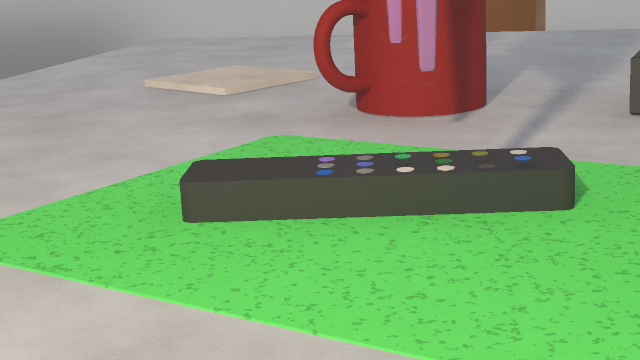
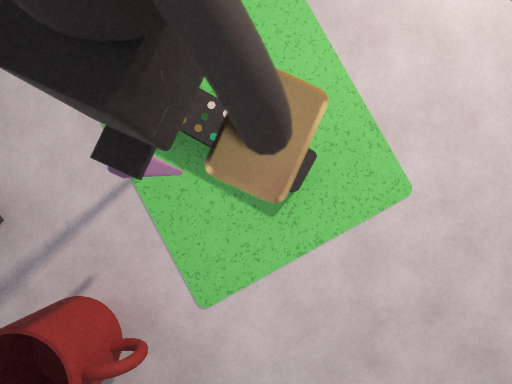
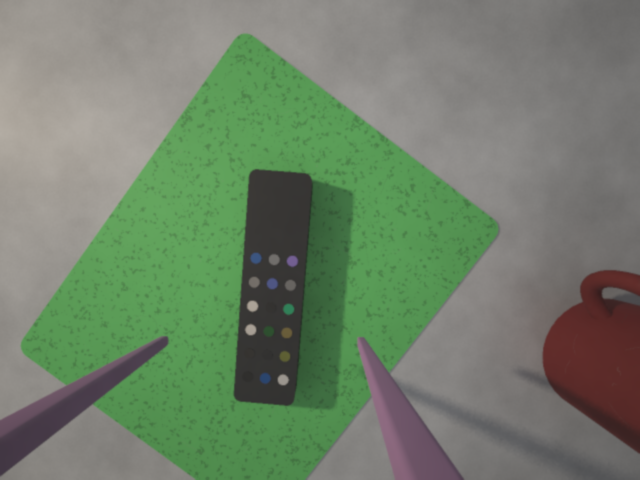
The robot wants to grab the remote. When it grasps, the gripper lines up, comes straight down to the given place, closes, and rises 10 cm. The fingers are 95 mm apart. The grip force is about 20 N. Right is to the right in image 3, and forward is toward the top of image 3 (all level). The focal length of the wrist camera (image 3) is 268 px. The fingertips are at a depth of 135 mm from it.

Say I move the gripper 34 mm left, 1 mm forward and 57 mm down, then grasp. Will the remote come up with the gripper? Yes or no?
No

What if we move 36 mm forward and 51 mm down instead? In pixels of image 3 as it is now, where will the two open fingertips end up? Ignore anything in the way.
(209, 258) and (348, 258)

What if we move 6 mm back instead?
(168, 353) and (357, 353)
